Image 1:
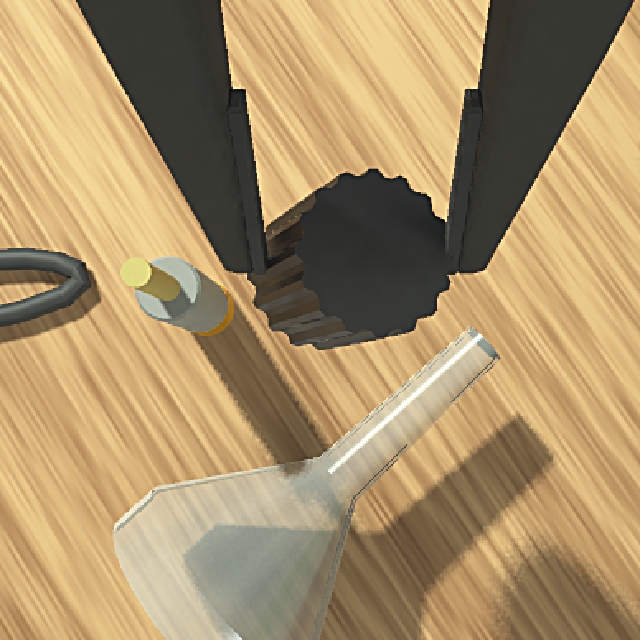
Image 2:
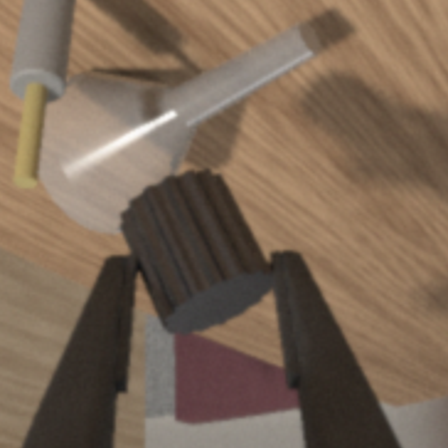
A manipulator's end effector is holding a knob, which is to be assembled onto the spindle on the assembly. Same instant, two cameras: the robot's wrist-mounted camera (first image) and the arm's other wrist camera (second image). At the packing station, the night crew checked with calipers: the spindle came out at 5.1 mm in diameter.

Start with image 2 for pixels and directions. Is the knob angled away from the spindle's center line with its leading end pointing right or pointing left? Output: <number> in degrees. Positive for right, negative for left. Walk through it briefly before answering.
Leading end at [173, 204]
20 mm back along its center line: [213, 288]
If it were straight, that would be at [173, 297]
The difference has a component of 38.4 px right
At about 5.21 px/mm, that's 38.4 / 5.21 = 7.4 mm
Its back end leans asin(7.4 / 20) = 22° that way, so its leading end points left
Answer: -22
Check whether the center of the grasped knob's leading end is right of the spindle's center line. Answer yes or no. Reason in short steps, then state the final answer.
Leading end at [173, 204], spindle at [25, 182]
Gap along the axis ≈ 4.6 mm
Pushed straight on, it lands at [173, 184]
Its miss has a component of 147.9 px right
Scale that way ≈ 4.83 px/mm
Offset = 147.9 / 4.83 = 30.6 mm
Answer: Yes
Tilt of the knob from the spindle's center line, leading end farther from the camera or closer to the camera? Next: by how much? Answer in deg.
Farther, 5°
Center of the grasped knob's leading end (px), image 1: [318, 277]
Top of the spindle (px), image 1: [135, 272]
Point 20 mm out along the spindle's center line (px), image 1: [100, 254]
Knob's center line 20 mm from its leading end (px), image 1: [366, 256]
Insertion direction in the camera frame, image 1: [0.00, 0.13, 0.99]
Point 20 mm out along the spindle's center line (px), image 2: [15, 272]
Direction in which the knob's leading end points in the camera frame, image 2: [-0.40, -0.71, 0.57]
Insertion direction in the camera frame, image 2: [-0.03, -0.80, 0.60]
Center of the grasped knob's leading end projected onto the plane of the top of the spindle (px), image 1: [319, 281]
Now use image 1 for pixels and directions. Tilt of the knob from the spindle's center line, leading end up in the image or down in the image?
Down
